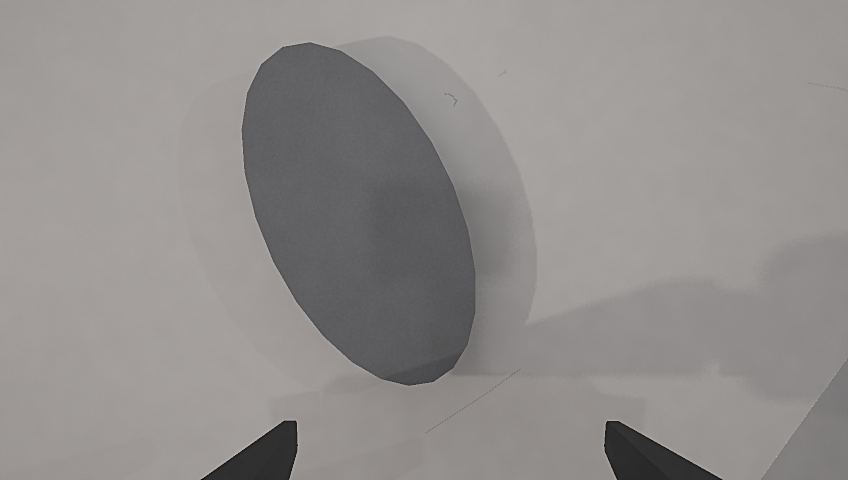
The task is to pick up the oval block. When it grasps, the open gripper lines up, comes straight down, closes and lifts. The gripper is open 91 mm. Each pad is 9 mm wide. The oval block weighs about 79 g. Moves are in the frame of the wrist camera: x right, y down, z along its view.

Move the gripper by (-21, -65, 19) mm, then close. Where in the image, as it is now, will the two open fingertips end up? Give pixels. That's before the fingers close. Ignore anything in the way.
(247, 216) and (523, 217)

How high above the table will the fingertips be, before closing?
5 mm

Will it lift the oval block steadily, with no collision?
Yes.
